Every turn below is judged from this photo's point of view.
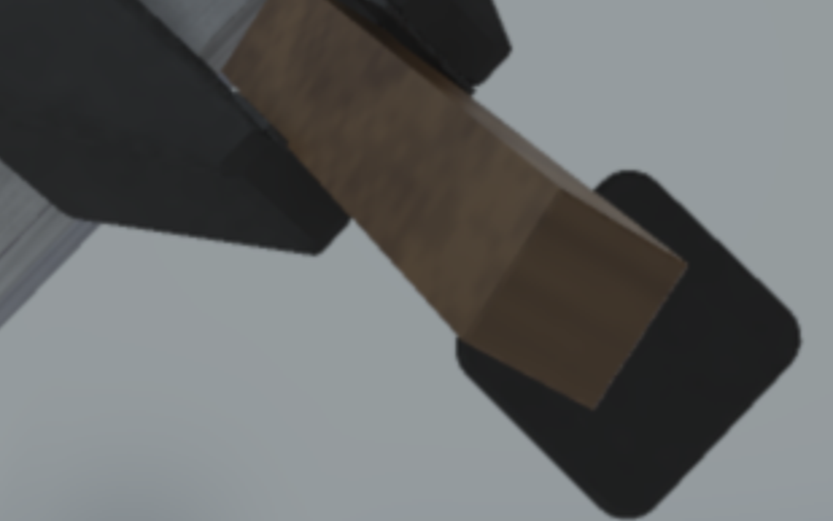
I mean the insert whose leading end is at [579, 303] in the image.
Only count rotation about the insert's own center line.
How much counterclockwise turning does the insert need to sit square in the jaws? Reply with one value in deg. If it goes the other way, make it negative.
-13

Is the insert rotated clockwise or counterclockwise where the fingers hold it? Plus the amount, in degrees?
13° counterclockwise
